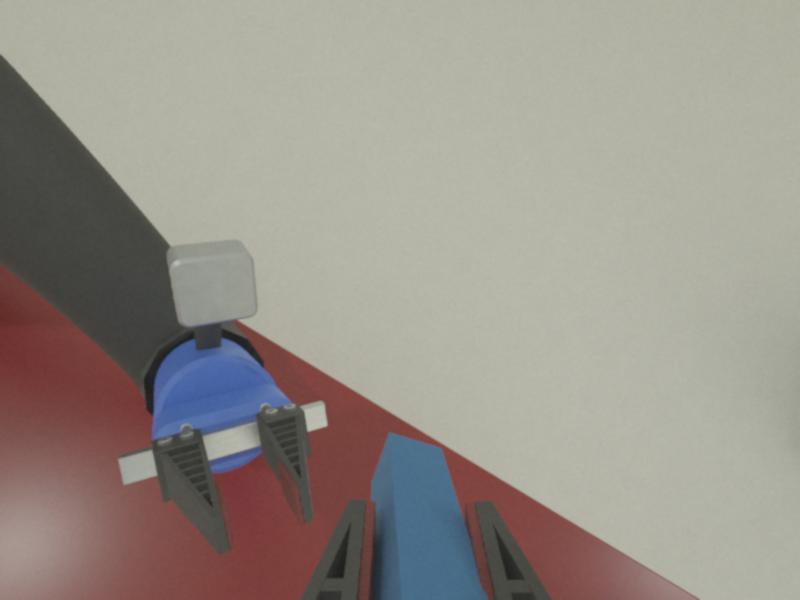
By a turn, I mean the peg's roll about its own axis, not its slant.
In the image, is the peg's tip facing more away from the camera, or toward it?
Away
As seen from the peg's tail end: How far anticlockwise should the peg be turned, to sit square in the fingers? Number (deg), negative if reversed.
18
